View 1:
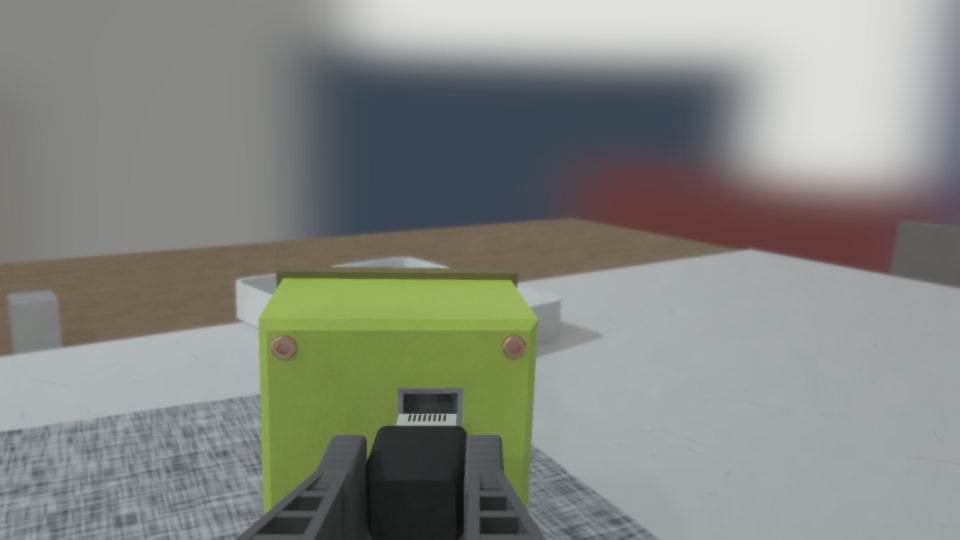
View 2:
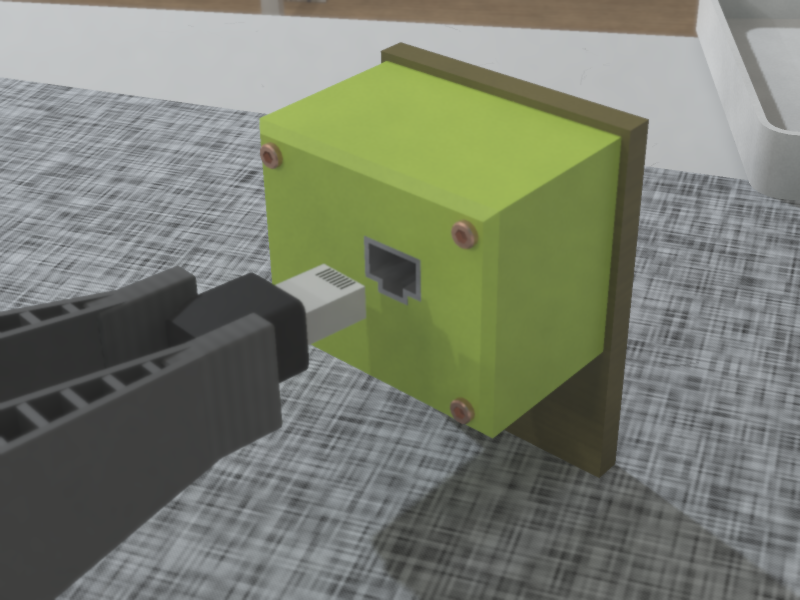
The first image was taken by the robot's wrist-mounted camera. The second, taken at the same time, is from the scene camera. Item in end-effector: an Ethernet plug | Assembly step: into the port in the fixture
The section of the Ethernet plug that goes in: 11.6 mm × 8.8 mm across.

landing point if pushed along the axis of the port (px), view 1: (425,406)
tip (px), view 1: (428,429)
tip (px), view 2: (345,290)
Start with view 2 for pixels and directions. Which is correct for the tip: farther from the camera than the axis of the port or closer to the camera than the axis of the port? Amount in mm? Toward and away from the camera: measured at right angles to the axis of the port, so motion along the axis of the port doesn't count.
0.5 mm farther
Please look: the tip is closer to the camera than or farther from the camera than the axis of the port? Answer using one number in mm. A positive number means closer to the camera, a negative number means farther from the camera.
-0.5
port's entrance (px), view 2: (392,268)
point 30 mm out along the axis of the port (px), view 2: (278,337)
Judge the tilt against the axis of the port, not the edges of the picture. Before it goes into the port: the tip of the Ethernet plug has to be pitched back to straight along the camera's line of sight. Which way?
Away from the lens
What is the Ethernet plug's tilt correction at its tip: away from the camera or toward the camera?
The tip needs 4° away from the camera.
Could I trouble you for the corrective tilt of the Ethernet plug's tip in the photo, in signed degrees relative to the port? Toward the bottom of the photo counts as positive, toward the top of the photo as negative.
-5°
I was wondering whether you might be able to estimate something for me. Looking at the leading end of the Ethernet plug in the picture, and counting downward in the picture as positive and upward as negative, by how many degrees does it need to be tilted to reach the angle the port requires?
-5°
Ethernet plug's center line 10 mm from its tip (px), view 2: (302,309)
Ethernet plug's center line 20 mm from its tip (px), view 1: (420,474)
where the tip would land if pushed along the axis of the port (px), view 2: (388,264)
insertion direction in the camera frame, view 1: [-0.12, -0.21, 0.97]
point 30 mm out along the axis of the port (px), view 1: (439,473)
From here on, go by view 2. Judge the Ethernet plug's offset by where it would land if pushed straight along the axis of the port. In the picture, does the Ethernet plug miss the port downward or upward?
It misses upward in the picture.
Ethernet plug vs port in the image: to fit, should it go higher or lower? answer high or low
low
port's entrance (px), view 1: (430,408)
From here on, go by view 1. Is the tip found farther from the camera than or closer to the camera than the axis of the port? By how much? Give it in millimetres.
0.5 mm closer
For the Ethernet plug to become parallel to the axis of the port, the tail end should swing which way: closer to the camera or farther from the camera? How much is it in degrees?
2° farther
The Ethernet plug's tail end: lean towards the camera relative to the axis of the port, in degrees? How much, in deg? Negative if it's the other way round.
2
